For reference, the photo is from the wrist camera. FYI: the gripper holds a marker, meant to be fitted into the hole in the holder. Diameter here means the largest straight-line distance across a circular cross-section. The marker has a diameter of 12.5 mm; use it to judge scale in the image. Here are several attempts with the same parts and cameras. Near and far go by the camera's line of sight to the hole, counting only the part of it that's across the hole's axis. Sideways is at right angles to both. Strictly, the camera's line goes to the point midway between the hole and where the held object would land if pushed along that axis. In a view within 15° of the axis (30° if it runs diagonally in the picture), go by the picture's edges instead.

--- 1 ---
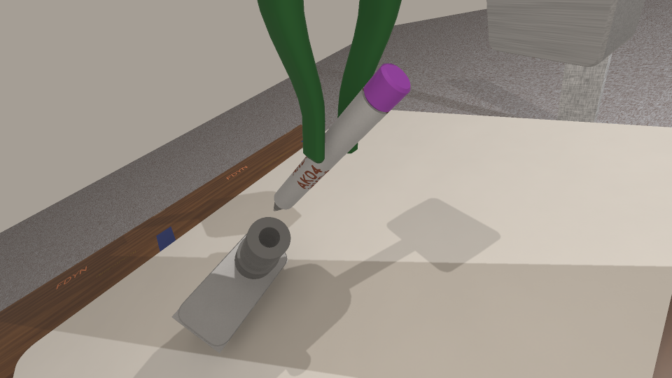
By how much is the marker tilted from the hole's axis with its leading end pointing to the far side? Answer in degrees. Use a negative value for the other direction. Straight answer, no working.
-5

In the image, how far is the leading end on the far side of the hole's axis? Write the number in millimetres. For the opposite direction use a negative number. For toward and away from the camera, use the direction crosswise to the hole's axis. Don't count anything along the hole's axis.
12.7

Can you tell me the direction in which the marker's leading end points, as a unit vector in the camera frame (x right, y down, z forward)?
[-0.52, 0.44, 0.73]

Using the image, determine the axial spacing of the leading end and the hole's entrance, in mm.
10.5 mm

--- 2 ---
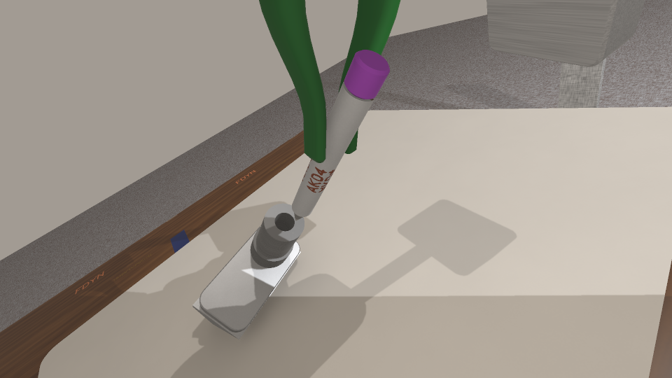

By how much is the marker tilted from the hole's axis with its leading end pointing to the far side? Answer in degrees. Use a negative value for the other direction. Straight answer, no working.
-2

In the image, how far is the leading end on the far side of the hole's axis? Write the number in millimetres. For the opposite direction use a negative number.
-0.2

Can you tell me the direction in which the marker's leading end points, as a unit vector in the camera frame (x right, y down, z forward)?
[-0.33, 0.54, 0.78]

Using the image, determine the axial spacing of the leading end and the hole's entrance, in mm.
10.7 mm

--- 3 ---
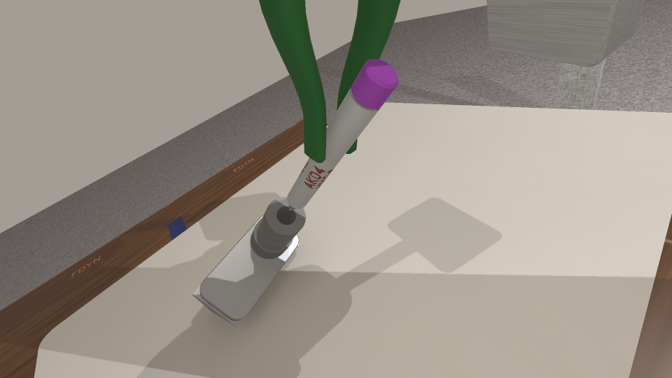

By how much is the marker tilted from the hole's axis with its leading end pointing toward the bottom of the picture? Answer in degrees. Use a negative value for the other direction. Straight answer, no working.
0

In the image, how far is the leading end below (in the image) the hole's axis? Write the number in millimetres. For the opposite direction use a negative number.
0.0

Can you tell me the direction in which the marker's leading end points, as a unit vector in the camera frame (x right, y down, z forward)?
[-0.39, 0.44, 0.81]

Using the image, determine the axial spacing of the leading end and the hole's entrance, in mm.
10.2 mm

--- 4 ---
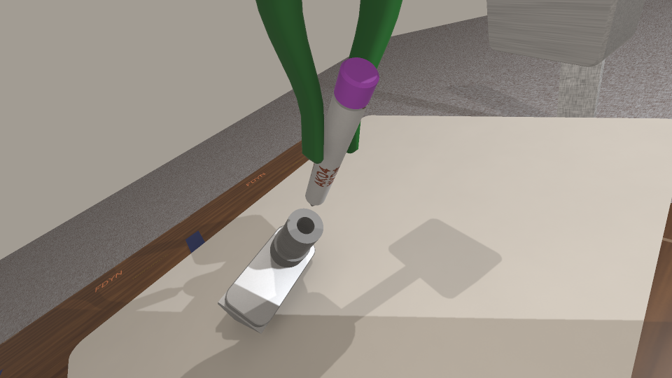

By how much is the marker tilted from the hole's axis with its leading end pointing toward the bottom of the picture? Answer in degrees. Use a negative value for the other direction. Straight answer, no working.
-6

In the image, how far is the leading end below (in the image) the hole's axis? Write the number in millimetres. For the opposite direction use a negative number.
-4.3

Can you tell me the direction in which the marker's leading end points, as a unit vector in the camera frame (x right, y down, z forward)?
[-0.21, 0.42, 0.89]

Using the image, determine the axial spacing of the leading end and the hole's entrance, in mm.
22.8 mm

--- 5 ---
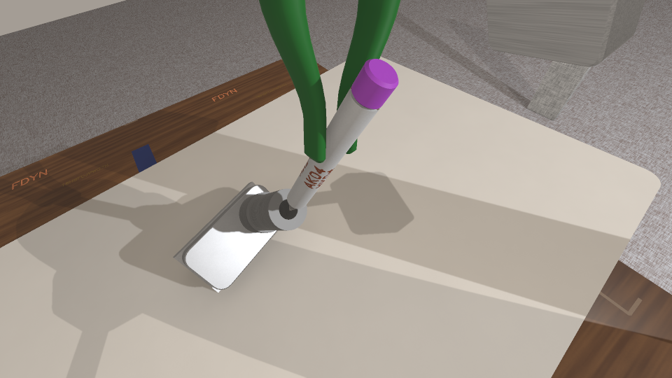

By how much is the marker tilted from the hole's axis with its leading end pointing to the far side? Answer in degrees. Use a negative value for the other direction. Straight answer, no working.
7

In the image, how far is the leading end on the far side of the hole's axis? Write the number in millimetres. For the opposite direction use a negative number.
0.1

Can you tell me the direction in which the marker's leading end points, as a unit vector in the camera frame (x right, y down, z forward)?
[-0.39, 0.44, 0.81]

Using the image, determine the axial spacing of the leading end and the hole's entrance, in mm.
2.2 mm

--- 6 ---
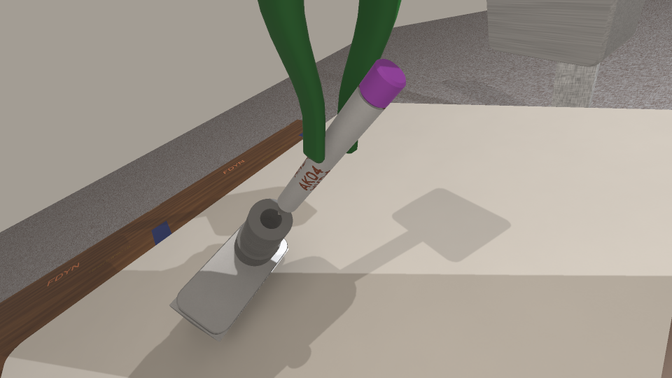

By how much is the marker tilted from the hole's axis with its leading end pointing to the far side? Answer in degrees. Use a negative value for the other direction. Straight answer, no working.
-4

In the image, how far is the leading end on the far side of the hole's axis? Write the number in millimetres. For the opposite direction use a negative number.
5.1

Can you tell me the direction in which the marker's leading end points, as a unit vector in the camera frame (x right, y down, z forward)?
[-0.48, 0.48, 0.74]

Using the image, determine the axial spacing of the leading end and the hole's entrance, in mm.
0.2 mm

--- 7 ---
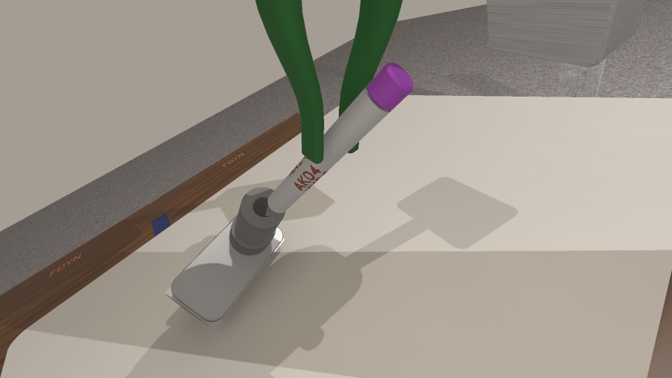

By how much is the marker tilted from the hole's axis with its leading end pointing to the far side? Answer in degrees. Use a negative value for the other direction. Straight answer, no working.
-8

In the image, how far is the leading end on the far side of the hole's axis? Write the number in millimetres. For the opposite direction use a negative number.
-4.2

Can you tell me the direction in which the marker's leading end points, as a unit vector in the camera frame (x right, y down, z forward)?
[-0.57, 0.47, 0.67]

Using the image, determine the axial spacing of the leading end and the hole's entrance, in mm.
0.3 mm

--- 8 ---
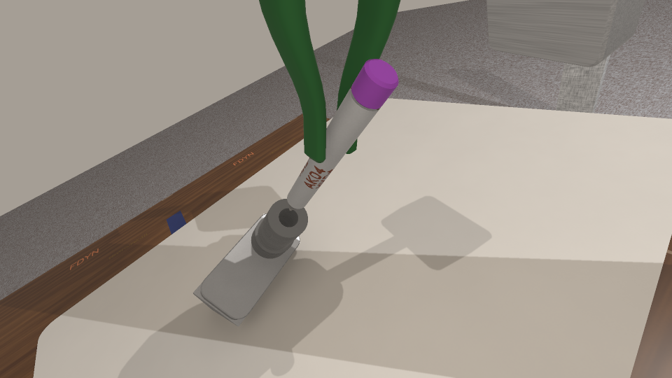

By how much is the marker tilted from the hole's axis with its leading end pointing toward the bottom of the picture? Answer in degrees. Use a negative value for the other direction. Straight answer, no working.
2

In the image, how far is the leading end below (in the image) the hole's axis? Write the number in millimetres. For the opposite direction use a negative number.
-2.2

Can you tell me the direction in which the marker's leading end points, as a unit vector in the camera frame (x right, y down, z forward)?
[-0.39, 0.44, 0.81]

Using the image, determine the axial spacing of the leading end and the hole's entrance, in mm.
8.6 mm
